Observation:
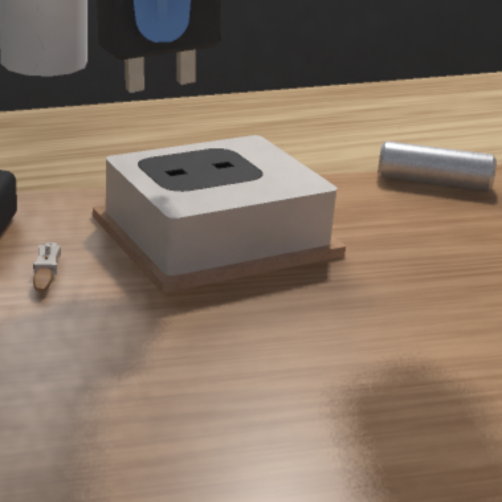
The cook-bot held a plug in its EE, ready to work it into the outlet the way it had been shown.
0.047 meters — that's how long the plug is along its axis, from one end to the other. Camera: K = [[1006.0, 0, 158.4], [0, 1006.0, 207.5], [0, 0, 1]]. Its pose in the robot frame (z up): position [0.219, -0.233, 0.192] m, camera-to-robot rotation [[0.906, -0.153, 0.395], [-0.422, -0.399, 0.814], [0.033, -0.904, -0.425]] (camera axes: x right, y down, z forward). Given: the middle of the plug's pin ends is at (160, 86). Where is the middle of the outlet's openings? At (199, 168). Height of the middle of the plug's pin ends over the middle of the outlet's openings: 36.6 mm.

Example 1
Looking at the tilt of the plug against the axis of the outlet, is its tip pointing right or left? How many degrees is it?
3.0 degrees right
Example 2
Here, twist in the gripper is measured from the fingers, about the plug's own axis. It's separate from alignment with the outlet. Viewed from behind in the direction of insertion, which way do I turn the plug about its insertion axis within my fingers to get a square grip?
Clockwise
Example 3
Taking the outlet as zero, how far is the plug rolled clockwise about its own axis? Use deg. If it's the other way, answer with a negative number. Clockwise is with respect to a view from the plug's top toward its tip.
+2.6
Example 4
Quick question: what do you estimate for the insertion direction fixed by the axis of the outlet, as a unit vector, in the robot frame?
[0.00, 0.00, -1.00]
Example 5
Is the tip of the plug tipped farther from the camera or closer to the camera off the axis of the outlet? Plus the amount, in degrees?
0.6 degrees farther
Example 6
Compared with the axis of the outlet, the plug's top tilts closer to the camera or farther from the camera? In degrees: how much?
0.6 degrees closer
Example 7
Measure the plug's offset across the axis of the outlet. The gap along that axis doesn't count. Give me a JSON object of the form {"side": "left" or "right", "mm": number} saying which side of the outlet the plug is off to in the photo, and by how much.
{"side": "left", "mm": 17}
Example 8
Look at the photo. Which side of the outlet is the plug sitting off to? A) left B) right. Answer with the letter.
A
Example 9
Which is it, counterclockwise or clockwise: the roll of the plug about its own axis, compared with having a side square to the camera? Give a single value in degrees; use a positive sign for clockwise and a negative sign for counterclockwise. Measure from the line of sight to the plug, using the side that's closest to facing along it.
-22.1
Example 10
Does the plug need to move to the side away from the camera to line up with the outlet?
Yes
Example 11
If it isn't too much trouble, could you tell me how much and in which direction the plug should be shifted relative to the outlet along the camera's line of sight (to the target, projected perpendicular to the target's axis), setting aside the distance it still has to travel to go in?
5 mm away from the camera
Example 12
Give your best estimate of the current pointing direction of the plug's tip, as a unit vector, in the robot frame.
[0.05, -0.01, -1.00]
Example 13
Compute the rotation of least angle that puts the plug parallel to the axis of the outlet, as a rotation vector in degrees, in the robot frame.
[1, 3, 0]
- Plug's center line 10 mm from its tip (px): (160, 62)
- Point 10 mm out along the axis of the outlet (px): (201, 146)
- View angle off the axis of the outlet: 67.2 degrees
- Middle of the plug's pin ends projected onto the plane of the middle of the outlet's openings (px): (157, 171)
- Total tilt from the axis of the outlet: 3.1 degrees
